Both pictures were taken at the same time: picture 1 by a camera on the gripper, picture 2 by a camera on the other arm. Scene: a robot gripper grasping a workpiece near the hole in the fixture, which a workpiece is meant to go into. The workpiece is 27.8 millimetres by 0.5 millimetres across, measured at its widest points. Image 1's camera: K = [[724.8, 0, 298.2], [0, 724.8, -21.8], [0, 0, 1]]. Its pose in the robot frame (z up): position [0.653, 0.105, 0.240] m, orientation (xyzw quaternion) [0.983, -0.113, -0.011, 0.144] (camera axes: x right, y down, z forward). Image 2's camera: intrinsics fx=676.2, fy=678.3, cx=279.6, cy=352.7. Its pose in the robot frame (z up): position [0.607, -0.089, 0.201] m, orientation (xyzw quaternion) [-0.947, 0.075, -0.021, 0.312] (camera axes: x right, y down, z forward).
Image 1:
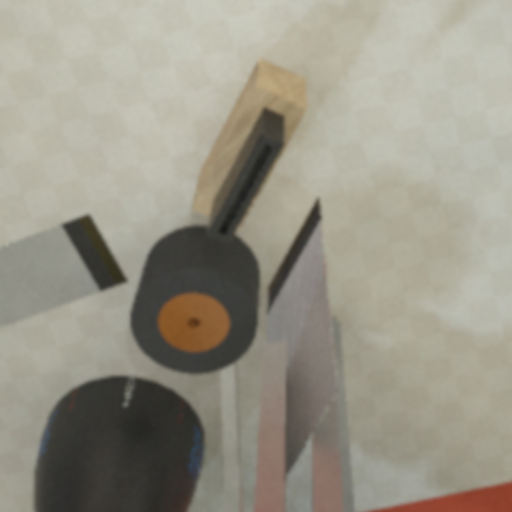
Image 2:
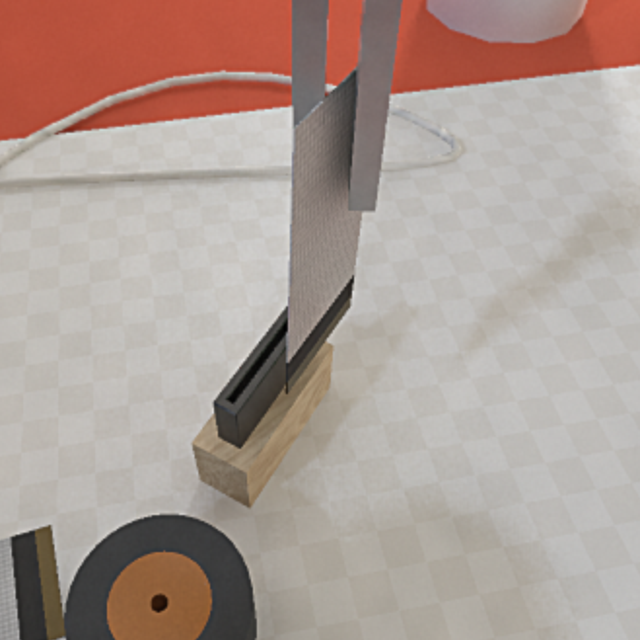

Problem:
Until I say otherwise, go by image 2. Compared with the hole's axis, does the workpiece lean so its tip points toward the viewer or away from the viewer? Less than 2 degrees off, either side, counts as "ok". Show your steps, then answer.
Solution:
If it were straight, the workpiece would be seen about 37° from end-on
It's seen about 40° from end-on
Its rear end leans 40 - 37 = 3° away from the viewer, so its tip points toward the viewer
=> Toward
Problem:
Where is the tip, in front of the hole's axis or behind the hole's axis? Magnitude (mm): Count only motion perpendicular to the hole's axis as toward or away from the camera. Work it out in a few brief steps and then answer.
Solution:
Image 2: tip at (319, 347), hole at (264, 355)
Image 1: tip at (293, 242), hole at (244, 191)
Let g be the gap along the axis, d the offset away from image 2's camera, and s the offset to the right in image 2
s ≈ 12.2 mm
In image 2 it looks 1.1 mm out along the axis: 0.59 g + 0.8 d - 0.05 s = 1.1
In image 1 it looks 11.1 mm out along the axis: 0.55 g - 0.83 d - 0.14 s = 11.1
Solving: g = 12.5 mm, d = -7.1 mm
=> 7.1 mm in front
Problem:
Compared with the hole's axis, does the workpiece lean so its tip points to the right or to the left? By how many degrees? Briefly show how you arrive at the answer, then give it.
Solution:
Tip at (319, 347)
50 mm back along its center line: (337, 139)
If it were straight, that would be at (332, 148)
The difference has a component of 5.3 px to the right
At about 6.56 px/mm, that's 5.3 / 6.56 = 0.8 mm
Its rear end leans asin(0.8 / 50) = 1° that way, so its tip points to the left
=> 1 degree left
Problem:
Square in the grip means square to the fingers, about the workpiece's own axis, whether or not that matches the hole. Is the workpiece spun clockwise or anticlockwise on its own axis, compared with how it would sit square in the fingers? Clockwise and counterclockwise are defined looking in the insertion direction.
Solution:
Clockwise
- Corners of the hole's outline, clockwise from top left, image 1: (266, 144), (272, 147), (224, 235), (217, 233)
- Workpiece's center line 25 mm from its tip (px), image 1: (295, 312)
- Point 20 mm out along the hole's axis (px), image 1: (239, 239)
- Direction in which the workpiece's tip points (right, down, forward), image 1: [-0.02, -0.24, 0.97]
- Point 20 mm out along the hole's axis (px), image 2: (261, 298)
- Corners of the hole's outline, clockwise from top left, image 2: (292, 312), (299, 315), (233, 402), (226, 399)
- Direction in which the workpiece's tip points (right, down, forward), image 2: [-0.01, 0.63, 0.78]
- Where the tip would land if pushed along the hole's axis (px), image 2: (317, 381)
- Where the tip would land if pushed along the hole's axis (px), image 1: (293, 212)
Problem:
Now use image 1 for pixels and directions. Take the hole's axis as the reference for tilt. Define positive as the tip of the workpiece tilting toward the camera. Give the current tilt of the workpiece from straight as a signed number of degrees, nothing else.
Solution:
-3
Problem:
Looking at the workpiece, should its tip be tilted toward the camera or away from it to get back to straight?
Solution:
toward
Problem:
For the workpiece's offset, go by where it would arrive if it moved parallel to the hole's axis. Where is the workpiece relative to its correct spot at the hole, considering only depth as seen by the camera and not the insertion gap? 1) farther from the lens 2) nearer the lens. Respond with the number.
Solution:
1
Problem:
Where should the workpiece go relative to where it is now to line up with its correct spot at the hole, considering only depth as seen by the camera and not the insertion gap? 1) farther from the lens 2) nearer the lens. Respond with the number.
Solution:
2
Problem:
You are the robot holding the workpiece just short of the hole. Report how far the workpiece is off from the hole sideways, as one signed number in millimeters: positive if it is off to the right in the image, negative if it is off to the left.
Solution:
+12.9 mm
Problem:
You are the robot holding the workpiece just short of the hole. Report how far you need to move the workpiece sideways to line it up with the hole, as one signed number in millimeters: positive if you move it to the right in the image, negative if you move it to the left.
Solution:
-12.9 mm
